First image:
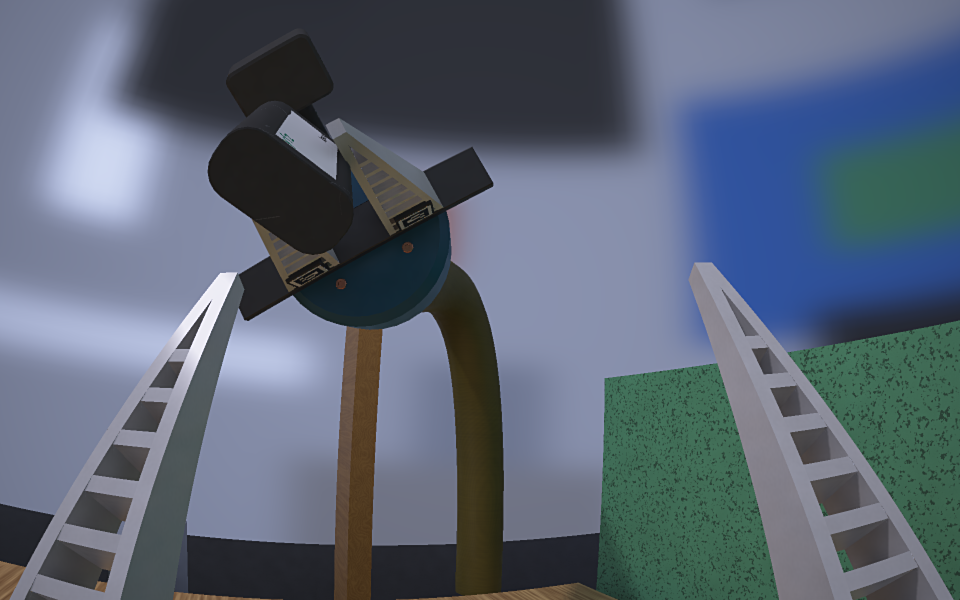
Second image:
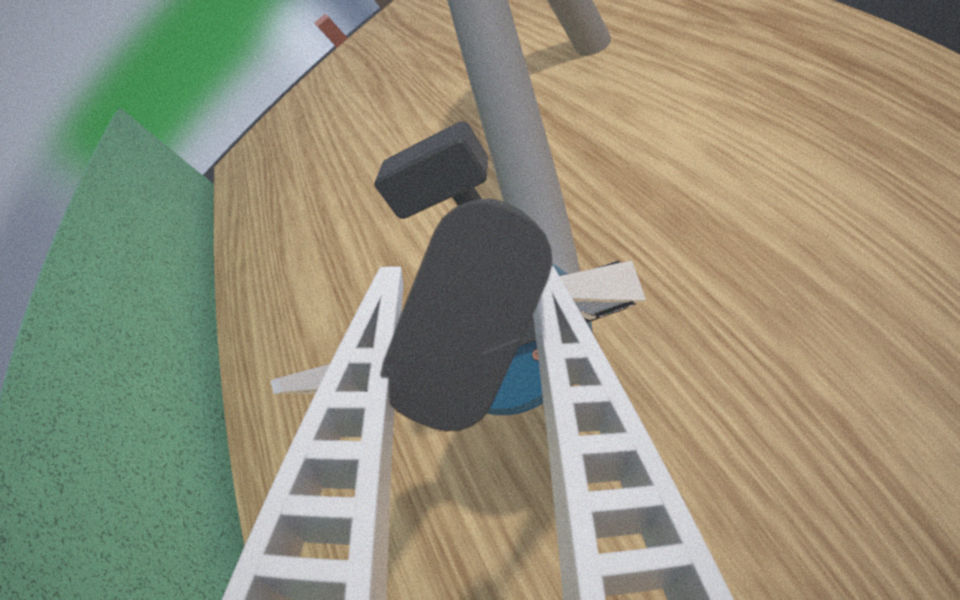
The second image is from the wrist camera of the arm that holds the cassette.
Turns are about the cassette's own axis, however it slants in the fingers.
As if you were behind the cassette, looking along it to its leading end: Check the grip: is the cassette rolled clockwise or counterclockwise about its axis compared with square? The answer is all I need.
Clockwise

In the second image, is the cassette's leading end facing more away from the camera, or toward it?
Away

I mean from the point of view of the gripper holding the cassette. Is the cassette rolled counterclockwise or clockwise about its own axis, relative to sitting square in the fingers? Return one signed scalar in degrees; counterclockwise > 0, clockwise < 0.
-24
